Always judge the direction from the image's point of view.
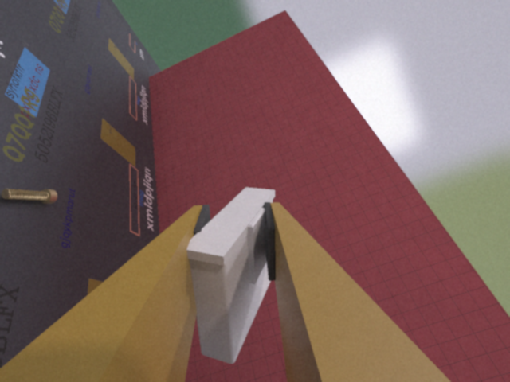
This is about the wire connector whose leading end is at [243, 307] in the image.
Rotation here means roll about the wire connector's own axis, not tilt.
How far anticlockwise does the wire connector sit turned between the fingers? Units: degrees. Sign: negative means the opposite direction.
-21
